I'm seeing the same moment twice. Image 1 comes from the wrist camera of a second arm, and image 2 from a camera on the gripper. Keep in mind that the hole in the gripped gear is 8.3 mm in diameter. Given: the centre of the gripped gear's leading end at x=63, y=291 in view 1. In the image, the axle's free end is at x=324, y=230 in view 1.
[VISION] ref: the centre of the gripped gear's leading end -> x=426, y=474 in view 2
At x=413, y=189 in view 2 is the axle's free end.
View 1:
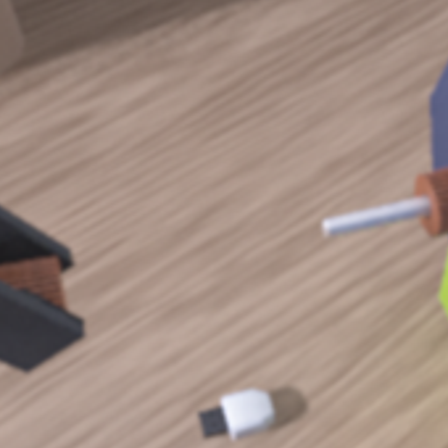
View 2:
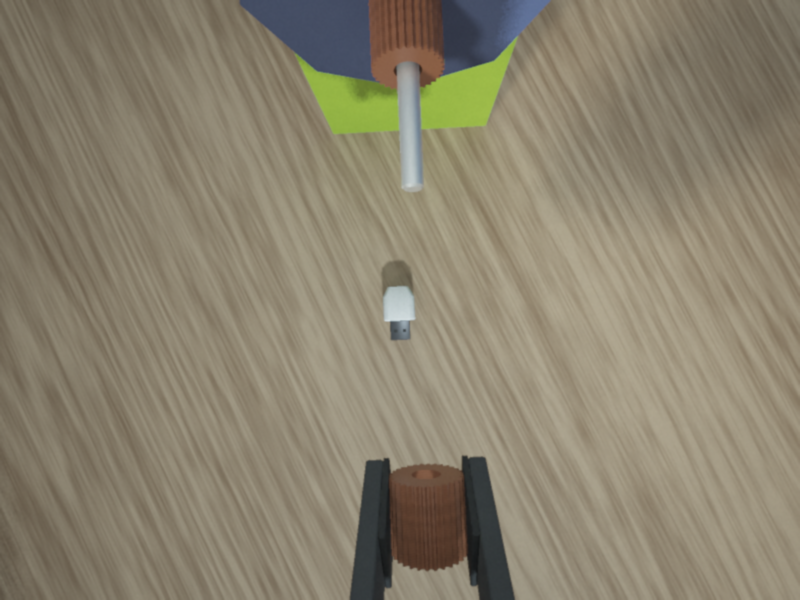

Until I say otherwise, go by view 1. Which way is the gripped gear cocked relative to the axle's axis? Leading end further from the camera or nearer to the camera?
further

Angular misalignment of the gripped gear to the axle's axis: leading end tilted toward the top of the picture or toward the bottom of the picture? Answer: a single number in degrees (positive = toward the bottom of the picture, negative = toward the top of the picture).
3

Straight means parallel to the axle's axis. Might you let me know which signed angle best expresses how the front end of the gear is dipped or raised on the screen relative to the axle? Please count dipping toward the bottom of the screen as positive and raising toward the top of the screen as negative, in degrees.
+3°

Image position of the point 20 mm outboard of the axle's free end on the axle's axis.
x=263, y=244

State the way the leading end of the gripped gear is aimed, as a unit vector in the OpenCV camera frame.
[0.95, -0.18, 0.26]

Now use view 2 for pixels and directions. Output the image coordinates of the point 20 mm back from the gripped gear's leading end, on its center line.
x=429, y=549

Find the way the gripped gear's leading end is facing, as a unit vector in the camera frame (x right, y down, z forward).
[-0.04, -0.99, 0.11]

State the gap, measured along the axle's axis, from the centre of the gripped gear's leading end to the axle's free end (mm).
81.1 mm

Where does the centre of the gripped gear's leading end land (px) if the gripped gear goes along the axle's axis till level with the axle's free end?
x=414, y=188

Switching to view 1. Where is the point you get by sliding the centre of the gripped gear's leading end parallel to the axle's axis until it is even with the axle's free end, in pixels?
x=324, y=230

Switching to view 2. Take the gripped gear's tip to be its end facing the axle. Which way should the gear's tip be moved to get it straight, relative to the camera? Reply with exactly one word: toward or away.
toward

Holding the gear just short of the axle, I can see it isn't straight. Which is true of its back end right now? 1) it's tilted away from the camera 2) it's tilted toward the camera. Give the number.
2
